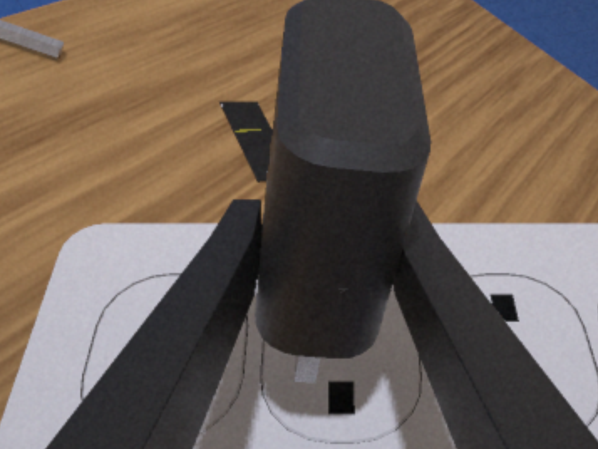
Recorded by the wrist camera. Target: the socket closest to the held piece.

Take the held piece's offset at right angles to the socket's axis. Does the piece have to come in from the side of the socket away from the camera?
Yes
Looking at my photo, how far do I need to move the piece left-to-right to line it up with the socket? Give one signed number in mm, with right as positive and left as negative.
+7 mm
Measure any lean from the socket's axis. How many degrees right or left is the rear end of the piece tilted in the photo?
7° right.
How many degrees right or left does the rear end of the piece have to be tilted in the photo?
7° left.
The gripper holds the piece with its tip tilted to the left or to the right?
The tip is tilted to the left.
